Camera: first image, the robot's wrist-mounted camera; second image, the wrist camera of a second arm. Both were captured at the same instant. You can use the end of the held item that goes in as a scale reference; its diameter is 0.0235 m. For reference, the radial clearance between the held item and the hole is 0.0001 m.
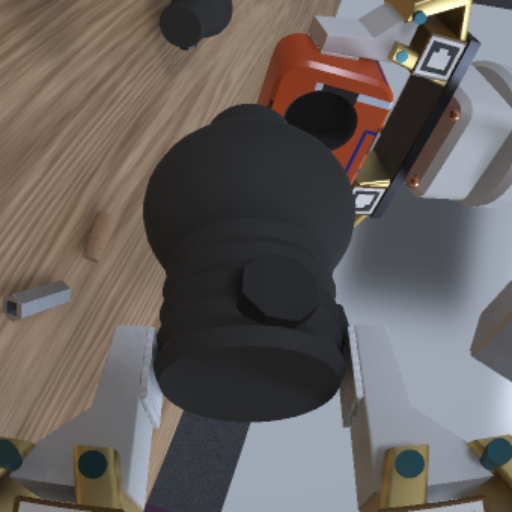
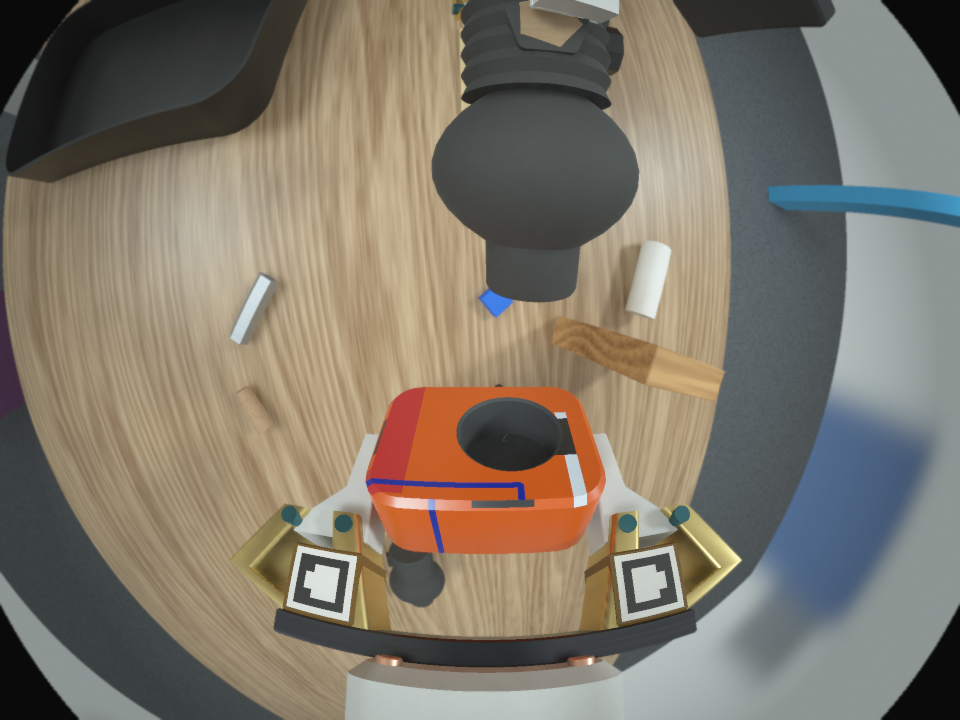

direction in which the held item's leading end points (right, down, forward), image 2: [0.01, 0.84, 0.54]
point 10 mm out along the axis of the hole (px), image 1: [323, 141]
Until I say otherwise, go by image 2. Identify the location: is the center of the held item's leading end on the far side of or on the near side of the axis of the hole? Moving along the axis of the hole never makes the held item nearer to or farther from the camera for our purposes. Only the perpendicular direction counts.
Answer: far side
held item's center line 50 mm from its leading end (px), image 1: [249, 287]
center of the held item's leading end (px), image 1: [249, 138]
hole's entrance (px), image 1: [320, 123]
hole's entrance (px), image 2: [509, 430]
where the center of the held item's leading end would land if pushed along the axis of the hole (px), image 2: [525, 369]
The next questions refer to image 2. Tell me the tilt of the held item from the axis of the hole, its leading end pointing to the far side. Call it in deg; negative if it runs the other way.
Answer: 1
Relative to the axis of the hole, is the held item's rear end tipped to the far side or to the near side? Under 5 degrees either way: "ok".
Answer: ok
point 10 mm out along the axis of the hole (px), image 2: [511, 396]
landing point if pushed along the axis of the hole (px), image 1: [249, 89]
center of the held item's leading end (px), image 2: [530, 285]
